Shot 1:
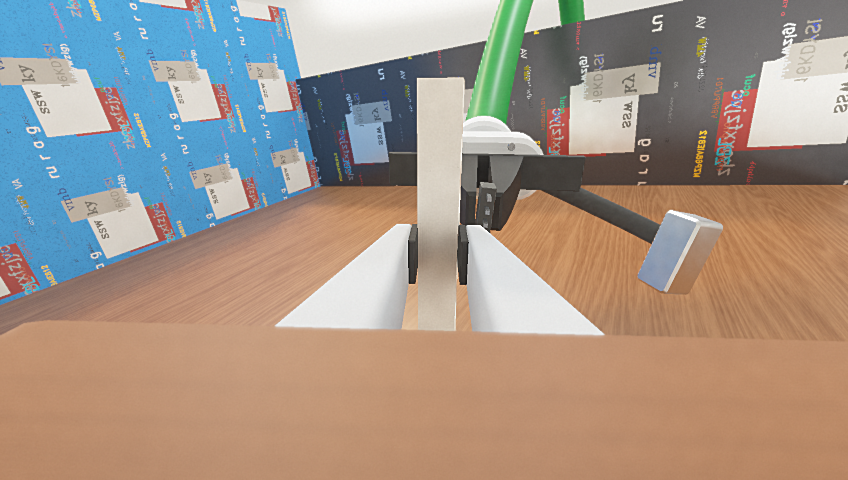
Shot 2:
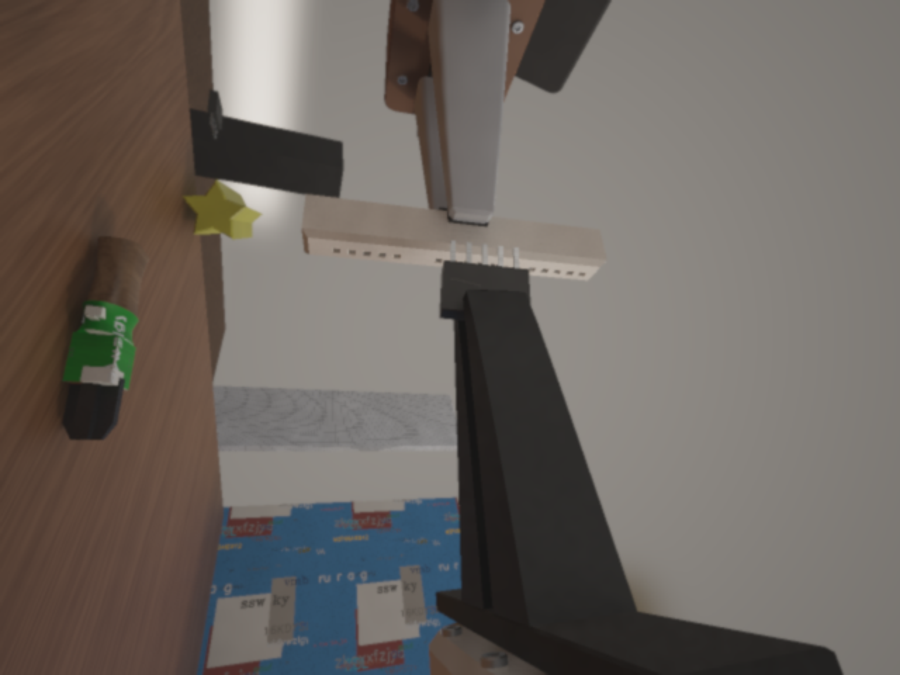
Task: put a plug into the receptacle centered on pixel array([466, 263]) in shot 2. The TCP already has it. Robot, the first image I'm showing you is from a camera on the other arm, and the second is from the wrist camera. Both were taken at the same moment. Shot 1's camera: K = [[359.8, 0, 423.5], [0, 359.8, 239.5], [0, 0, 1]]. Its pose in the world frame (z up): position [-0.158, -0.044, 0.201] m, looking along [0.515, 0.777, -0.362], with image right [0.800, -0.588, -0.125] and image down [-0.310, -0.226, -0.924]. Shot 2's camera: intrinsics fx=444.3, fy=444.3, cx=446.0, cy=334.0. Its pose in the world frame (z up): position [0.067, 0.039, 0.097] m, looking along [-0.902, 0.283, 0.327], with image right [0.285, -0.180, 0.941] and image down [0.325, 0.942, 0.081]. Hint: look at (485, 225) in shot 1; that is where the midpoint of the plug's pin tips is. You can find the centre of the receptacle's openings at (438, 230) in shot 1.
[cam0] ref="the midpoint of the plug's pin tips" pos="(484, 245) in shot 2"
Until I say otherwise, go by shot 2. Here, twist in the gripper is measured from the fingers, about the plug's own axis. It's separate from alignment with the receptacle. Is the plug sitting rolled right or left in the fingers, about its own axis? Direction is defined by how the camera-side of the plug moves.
Left
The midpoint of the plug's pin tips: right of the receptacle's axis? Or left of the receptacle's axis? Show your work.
Leading end at (484, 245), receptacle at (466, 263)
Gap along the axis ≈ 5.0 mm
Pushed straight in, it lands at (483, 232)
Its miss has a component of 19.5 px right
Scale that way ≈ 2.94 px/mm
Offset = 19.5 / 2.94 = 6.6 mm
Final answer: Right
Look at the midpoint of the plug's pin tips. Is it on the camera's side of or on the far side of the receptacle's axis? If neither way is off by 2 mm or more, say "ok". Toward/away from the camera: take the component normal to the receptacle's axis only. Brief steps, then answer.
Shot 2: leading end at (484, 245), receptacle at (466, 263)
Shot 1: leading end at (485, 225), receptacle at (438, 230)
Let g be the gap along the axis, d the offset away from shot 2's camera, and s the offset to the right in shot 2
s ≈ 6.6 mm
In shot 2 it looks -5.2 mm out along the axis: 0.83 g + 0.56 d - 0.01 s = -5.2
In shot 1 it looks 16.9 mm across the axis (right is positive): -1.0 d + 0.06 s = 16.9
Solving: g = 4.9 mm, d = -16.5 mm
Final answer: Camera's side
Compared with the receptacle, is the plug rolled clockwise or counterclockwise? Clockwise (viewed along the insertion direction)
Counterclockwise
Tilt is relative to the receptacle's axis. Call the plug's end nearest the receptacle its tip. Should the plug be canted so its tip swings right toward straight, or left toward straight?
Left
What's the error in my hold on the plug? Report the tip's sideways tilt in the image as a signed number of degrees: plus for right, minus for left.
4°
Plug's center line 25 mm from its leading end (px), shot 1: (483, 212)
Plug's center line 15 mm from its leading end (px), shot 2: (484, 285)
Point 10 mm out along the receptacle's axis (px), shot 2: (467, 287)
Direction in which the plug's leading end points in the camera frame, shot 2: [0.03, -0.90, 0.43]
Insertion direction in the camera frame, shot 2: [-0.03, -0.90, 0.43]
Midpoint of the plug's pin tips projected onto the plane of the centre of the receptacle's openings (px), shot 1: (486, 229)
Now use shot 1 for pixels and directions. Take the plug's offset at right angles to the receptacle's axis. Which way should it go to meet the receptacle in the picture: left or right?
Left
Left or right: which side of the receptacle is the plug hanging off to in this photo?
right
